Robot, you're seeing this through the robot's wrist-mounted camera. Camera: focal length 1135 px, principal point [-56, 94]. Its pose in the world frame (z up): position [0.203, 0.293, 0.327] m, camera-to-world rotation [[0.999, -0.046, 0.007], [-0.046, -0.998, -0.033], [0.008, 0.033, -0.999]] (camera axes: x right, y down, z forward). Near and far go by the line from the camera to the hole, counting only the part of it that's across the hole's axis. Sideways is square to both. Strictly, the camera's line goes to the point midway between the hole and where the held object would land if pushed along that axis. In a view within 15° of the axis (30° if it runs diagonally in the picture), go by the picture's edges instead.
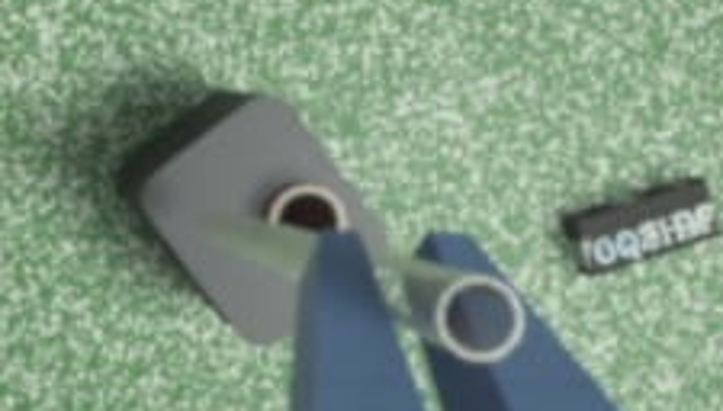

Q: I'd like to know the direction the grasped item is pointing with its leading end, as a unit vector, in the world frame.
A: [0.08, -0.09, -0.99]
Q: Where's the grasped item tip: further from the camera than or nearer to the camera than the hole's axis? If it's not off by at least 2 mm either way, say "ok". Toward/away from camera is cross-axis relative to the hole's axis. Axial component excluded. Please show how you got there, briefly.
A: Leading end at [214, 225], hole at [308, 223]
Gap along the axis ≈ 15.7 mm
Pushed straight in, it lands at [198, 215]
Its miss has a component of 100.5 px nearer to the camera
Scale that way ≈ 4.03 px/mm
Offset = 100.5 / 4.03 = 24.9 mm
=> nearer
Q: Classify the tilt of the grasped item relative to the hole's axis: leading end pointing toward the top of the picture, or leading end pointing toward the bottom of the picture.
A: down
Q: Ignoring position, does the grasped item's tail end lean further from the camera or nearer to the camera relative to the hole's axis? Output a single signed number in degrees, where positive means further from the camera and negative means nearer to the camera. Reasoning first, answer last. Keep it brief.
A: Leading end at [214, 225]
50 mm back along its center line: [257, 240]
If it were straight, that would be at [279, 264]
The difference has a component of 30.3 px nearer to the camera
At about 5.27 px/mm, that's 30.3 / 5.27 = 5.7 mm
Its tail end leans asin(5.7 / 50) = 7° that way, so its leading end points further from the camera
=> -7
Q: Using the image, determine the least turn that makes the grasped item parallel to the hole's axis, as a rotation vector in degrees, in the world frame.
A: [5, 5, 0]
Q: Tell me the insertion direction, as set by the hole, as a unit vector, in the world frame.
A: [0.00, 0.00, -1.00]
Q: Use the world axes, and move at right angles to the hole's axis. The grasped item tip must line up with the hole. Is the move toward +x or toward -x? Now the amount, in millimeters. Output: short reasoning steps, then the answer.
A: Move toward the bottom of the picture ≈ -10.5 mm, along [-0.49, -0.87, 0.00]
Move further from the camera ≈ 24.9 mm, along [0.87, -0.49, 0.00]
x: -10.5 × -0.49 + 24.9 × 0.87 = 26.8 mm
=> 26.8 mm +x
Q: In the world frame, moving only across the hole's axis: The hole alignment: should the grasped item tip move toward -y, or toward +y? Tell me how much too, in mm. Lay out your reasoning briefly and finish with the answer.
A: Move toward the bottom of the picture ≈ -10.5 mm, along [-0.49, -0.87, 0.00]
Move further from the camera ≈ 24.9 mm, along [0.87, -0.49, 0.00]
y: -10.5 × -0.87 + 24.9 × -0.49 = -3.1 mm
=> 3.1 mm -y
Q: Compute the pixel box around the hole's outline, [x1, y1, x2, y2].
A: [276, 192, 339, 254]
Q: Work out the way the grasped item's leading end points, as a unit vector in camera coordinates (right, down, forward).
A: [0.07, 0.06, 1.00]
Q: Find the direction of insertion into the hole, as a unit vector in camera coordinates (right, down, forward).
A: [-0.01, -0.03, 1.00]
